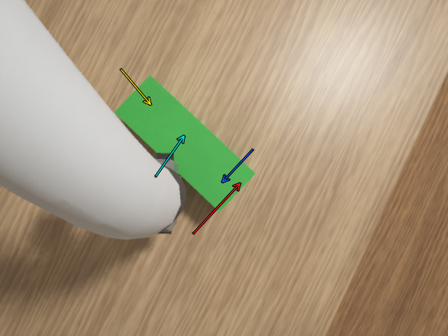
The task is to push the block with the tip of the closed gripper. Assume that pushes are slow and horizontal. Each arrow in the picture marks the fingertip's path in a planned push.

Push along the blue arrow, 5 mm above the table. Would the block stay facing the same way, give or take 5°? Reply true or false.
false
